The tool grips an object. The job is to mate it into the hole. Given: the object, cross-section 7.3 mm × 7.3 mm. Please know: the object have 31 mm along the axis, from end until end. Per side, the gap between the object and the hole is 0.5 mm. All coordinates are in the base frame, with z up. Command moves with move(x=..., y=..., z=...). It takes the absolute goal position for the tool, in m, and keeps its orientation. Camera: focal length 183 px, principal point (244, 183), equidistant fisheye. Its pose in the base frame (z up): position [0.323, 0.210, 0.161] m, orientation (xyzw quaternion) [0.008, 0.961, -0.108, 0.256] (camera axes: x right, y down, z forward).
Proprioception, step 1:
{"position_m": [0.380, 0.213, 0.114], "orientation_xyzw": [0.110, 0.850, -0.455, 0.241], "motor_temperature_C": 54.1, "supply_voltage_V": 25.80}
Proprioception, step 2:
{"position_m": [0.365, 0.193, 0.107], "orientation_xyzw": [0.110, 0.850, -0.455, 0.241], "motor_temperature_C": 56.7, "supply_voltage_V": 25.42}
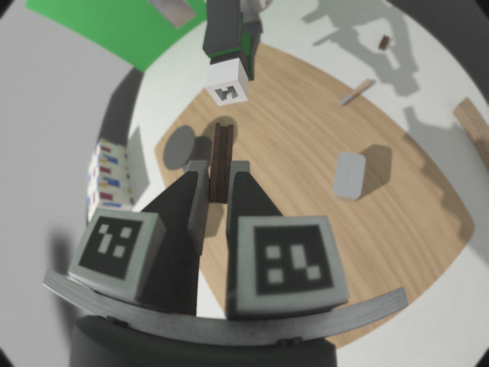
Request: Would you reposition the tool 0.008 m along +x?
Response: move(x=0.373, y=0.193, z=0.107)
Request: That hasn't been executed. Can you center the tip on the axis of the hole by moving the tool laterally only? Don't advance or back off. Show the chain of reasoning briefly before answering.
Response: Now at [0.365, 0.193, 0.107]
Move by [-0.004, 0.000, 0.004]
x: 0.365 - 0.004 = 0.361
y: 0.193 + 0.000 = 0.193
z: 0.107 + 0.004 = 0.111
Final answer: move(x=0.361, y=0.193, z=0.111)
